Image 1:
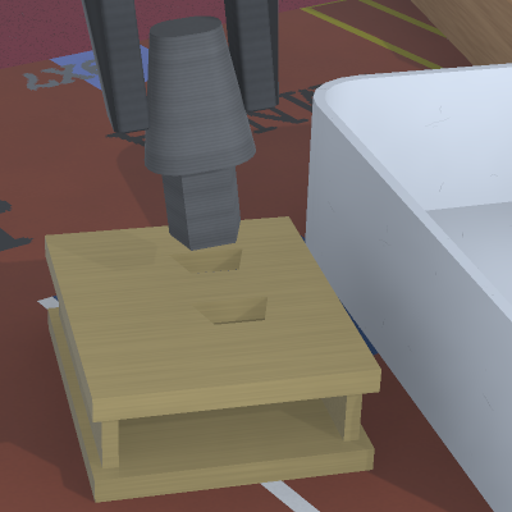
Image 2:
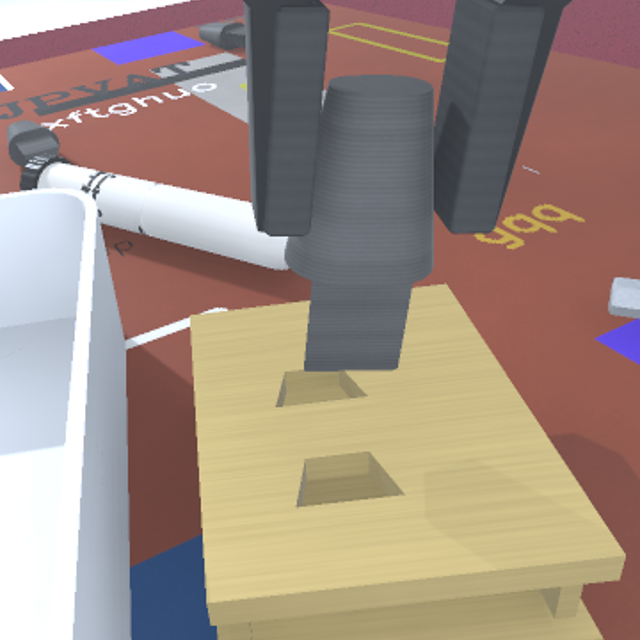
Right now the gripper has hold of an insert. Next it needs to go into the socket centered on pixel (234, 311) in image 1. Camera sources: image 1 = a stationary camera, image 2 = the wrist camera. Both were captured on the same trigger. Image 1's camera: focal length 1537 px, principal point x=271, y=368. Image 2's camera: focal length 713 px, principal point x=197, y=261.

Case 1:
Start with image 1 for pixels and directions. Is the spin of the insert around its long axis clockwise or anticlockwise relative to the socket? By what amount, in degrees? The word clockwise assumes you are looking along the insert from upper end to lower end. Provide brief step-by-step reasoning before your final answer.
Across its lower end, its midline runs from x=175, y=244 to x=242, y=232
Matched to the socket, that would run from x=176, y=244 to x=242, y=231
So it's rolled about 1° clockwise
So: clockwise, 1 degree
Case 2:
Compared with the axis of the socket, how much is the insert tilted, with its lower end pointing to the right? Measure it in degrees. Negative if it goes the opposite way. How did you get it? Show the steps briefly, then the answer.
Lower end at x=209, y=238
30 mm back along its center line: x=192, y=91
If it were straight, that would be at x=212, y=89
The difference has a component of 19.4 px to the left
At about 5.51 px/mm, that's 19.4 / 5.51 = 3.5 mm
Its upper end leans asin(3.5 / 30) = 7° that way, so its lower end points to the right
So: 7
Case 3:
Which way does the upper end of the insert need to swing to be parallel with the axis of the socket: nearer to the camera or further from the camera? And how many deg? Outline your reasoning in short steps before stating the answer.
Lower end at x=209, y=238
30 mm back along its center line: x=192, y=91
If it were straight, that would be at x=212, y=89
The difference has a component of 1.3 px nearer to the camera
At about 2.0 px/mm, that's 1.3 / 2.0 = 0.6 mm
Its upper end leans asin(0.6 / 30) = 1° that way, so its lower end points further from the camera
So: further, 1 degree
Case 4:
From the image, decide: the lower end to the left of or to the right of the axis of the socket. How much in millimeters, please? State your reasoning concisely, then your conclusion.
Lower end at x=209, y=238, socket at x=234, y=311
Gap along the axis ≈ 12.0 mm
Pushed straight in, it lands at x=208, y=293
Its miss has a component of 26.2 px to the left
Scale that way ≈ 5.16 px/mm
Offset = 26.2 / 5.16 = 5.1 mm
So: left, 5.1 mm
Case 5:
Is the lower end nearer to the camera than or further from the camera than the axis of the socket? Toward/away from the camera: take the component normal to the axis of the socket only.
further
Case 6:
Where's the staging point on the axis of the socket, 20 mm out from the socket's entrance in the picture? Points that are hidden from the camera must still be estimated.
x=237, y=216
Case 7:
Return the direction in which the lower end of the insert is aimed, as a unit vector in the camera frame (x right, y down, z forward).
[0.08, 0.84, 0.54]
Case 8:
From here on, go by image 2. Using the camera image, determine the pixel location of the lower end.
x=344, y=355
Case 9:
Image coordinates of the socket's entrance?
x=316, y=384
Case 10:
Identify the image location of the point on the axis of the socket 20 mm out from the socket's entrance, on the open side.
x=312, y=287
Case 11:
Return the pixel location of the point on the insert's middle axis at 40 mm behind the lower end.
x=377, y=103
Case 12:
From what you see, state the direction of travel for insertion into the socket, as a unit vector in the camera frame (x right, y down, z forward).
[0.12, 0.86, 0.50]
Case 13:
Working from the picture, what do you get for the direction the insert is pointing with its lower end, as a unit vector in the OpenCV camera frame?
[0.00, 0.87, 0.50]
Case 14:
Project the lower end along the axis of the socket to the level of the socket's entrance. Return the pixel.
x=346, y=413
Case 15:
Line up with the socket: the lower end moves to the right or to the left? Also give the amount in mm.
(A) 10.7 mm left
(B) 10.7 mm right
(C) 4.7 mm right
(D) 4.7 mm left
D
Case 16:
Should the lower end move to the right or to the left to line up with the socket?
left
